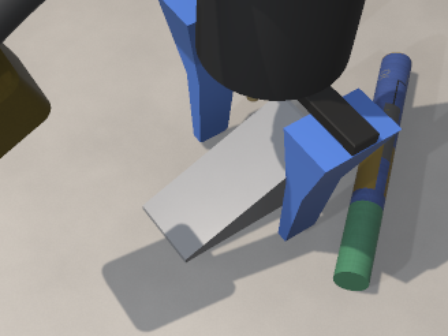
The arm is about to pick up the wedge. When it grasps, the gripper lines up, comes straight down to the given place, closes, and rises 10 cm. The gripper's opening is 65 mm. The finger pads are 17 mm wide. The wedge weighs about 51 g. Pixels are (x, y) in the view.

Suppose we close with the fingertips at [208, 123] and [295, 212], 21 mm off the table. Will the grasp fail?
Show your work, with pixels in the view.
Way in: clear.
The fingers overlap it by 5 mm from their tips.
Width at the pads: 36 mm
Once gripped, the pads press on it head-on.
Weight: about 51 g
Center of mass: [252, 172], 1 mm horizontally from the middle of where it's gripped
The pads can hold that.
Answer: No.
